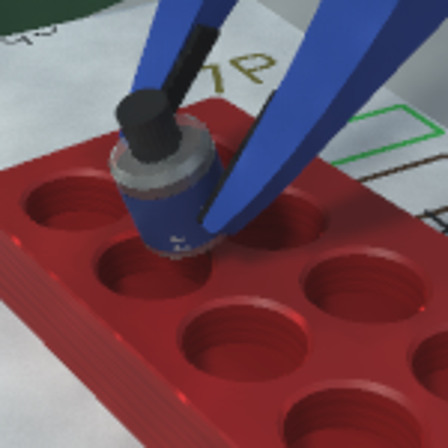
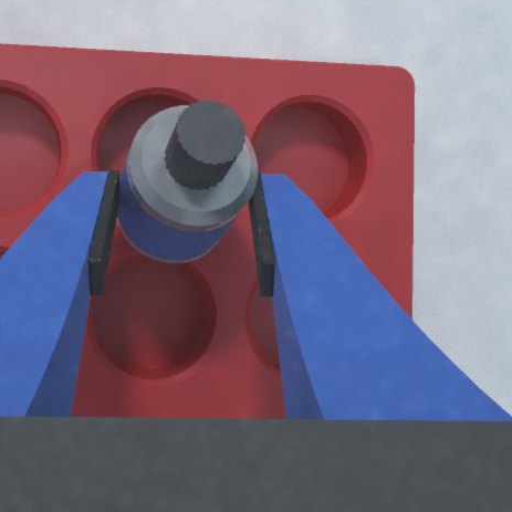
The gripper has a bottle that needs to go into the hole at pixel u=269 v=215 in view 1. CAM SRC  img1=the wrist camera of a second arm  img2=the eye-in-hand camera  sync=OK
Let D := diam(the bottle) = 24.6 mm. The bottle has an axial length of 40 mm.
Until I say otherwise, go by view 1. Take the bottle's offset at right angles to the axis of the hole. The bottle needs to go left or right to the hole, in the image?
Right
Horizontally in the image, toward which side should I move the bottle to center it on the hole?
The right.
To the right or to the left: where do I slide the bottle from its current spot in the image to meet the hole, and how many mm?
To the right, 19.2 mm
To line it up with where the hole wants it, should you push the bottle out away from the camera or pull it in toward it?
Push out
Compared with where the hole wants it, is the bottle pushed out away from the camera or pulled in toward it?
Pulled in
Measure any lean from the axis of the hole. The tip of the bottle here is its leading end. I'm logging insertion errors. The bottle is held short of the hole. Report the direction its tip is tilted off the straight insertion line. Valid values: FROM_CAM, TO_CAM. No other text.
FROM_CAM
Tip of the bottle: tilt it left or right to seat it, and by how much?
Left by 16°
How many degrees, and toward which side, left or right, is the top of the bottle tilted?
16 degrees, left
